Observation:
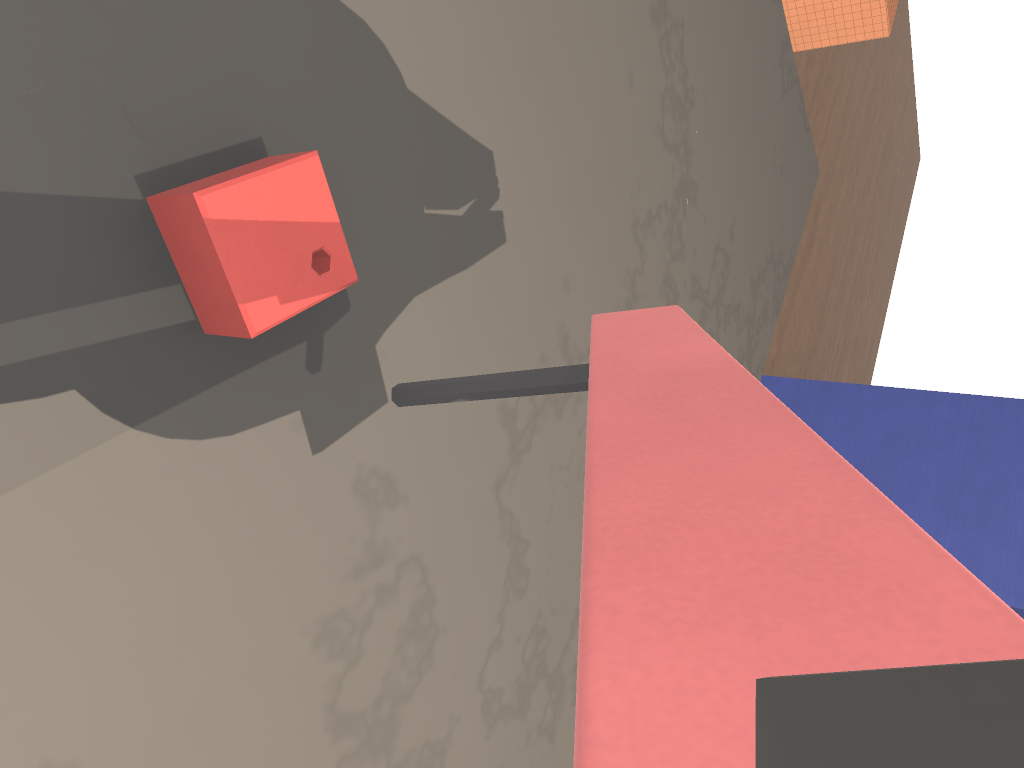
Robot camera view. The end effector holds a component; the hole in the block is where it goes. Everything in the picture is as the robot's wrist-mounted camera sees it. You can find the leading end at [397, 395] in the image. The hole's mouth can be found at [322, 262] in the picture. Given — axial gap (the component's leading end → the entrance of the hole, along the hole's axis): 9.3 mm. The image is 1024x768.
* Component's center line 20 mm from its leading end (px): [465, 388]
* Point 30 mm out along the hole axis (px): [418, 262]
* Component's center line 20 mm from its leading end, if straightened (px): [460, 404]
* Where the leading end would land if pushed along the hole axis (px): [370, 391]
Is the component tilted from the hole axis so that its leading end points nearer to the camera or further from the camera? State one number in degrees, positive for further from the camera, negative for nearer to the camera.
-6
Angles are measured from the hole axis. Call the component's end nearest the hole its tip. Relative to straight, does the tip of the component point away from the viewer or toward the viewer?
toward
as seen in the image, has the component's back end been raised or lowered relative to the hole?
it's been raised.
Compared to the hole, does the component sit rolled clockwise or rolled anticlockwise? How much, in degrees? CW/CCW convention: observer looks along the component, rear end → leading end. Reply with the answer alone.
4° clockwise
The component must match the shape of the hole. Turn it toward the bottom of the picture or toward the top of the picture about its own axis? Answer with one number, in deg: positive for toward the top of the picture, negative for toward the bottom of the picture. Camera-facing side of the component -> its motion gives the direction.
-4
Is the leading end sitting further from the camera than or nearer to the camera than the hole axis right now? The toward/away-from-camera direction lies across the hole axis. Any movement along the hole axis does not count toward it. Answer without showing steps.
Further
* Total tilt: 12°
